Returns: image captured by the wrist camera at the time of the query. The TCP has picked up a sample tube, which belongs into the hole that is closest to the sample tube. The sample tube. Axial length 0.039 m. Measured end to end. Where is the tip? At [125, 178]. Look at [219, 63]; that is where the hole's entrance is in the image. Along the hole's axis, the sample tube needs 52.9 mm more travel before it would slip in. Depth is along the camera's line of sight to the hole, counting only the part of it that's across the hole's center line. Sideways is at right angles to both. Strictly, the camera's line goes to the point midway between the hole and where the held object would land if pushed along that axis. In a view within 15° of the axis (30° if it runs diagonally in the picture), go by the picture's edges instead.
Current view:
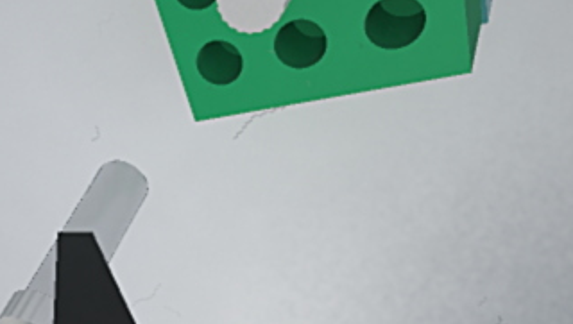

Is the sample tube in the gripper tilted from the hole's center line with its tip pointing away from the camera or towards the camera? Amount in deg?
Towards, 11°

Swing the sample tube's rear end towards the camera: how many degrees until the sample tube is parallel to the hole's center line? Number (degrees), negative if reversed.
11

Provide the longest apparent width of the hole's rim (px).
47 px

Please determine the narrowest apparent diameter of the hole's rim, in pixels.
44 px

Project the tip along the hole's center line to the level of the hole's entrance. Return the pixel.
[212, 57]

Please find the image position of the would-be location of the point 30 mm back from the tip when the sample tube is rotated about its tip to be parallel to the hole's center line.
[53, 277]
